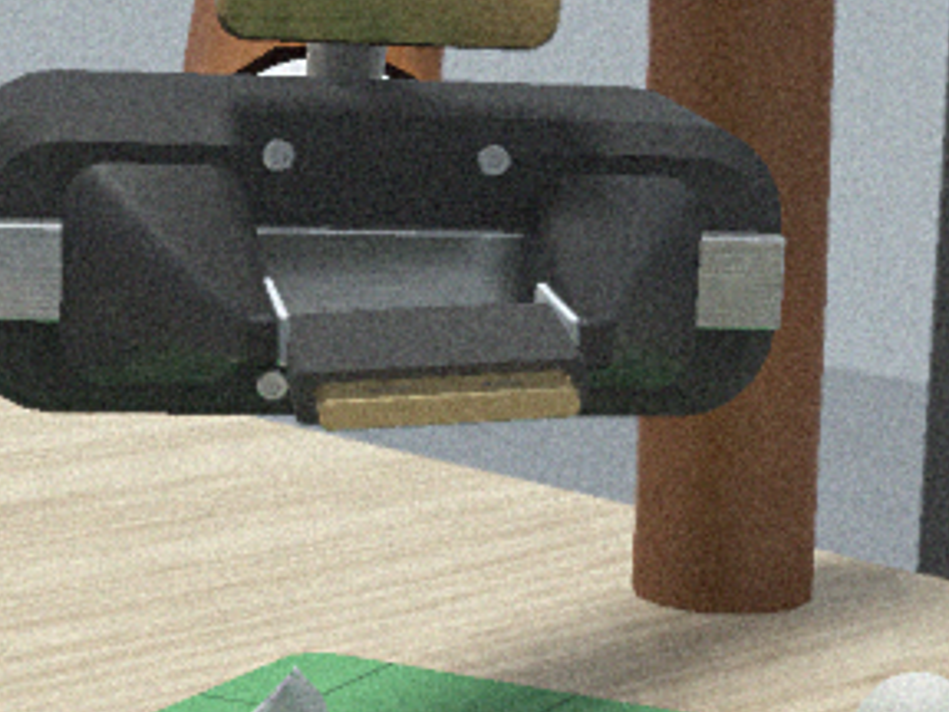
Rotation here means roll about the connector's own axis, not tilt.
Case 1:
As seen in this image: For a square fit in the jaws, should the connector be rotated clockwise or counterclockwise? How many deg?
clockwise, 4 degrees

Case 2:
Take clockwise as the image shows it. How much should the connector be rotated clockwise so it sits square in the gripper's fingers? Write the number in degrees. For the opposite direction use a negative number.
4

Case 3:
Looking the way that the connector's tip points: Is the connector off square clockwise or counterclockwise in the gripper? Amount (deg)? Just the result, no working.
clockwise, 4 degrees

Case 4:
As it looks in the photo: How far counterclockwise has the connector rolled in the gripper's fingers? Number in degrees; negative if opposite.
4
